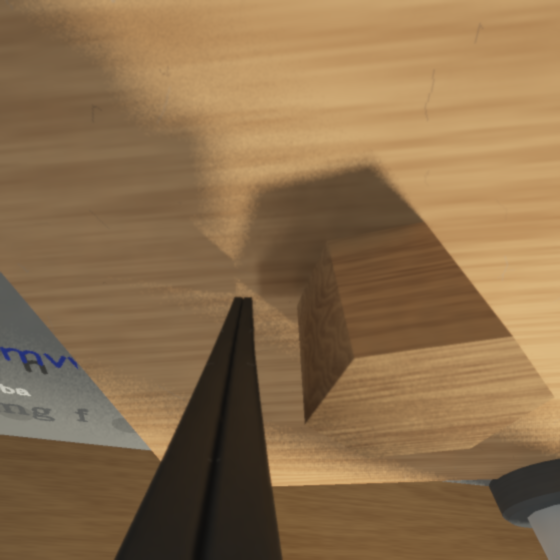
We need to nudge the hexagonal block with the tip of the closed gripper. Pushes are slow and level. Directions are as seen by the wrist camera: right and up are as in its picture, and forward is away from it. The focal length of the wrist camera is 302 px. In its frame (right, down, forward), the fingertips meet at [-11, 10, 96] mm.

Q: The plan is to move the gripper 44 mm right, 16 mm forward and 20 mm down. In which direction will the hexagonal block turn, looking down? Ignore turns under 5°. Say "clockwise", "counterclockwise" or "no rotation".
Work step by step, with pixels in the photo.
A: The push goes from [244, 310] to [367, 359].
In the photo, it goes mostly right.
The center of mass is at [395, 340]. Projected to the push's height, it's at [386, 316].
The push's line passes below the center of mass.
Pushing right, below the center of mass, turns it counterclockwise.
Answer: counterclockwise

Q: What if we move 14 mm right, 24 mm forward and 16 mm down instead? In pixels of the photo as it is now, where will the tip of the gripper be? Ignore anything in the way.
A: [286, 343]
